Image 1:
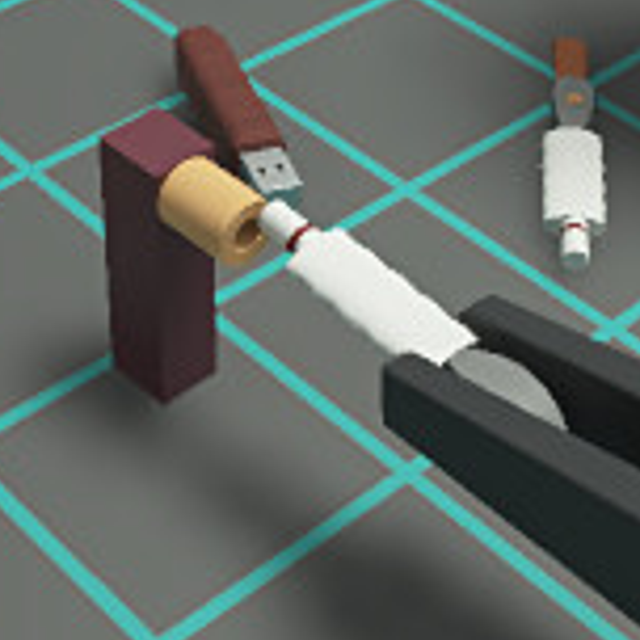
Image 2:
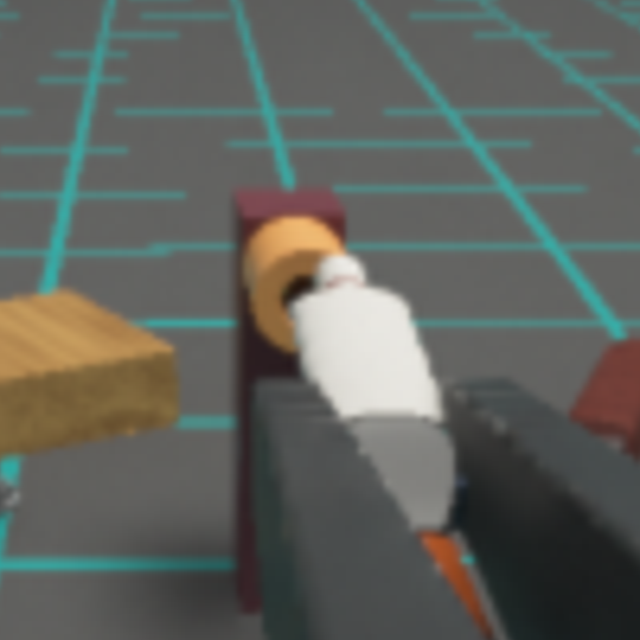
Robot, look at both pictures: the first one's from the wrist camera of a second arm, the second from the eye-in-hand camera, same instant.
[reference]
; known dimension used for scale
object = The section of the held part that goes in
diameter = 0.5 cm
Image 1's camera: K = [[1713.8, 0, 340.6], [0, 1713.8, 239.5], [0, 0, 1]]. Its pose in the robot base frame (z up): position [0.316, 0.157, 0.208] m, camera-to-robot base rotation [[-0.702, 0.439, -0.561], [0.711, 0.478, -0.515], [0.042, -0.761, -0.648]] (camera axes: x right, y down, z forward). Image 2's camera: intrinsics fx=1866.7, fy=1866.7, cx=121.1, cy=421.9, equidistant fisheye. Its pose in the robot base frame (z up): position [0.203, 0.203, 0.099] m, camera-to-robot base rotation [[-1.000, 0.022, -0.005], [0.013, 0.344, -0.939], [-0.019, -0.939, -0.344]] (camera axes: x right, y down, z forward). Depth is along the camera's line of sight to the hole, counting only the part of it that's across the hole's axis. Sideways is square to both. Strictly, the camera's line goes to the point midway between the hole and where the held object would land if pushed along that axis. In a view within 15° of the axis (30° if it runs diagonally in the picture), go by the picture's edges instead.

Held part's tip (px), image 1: (270, 214)
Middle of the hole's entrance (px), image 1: (248, 234)
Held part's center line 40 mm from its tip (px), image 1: (466, 375)
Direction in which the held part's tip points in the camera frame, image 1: [-0.70, -0.56, 0.45]
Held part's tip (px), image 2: (338, 277)
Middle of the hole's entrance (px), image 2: (307, 301)
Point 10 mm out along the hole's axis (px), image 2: (318, 329)
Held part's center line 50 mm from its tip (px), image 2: (405, 509)
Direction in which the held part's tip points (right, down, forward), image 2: [0.00, -0.44, 0.90]
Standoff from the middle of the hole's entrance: 1.4 mm
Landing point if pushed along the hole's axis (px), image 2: (336, 273)
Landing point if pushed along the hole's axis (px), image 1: (263, 209)
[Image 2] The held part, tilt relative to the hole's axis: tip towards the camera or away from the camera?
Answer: Towards
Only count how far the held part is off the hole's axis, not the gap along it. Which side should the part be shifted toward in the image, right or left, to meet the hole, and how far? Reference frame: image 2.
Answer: Left, 4.0 mm
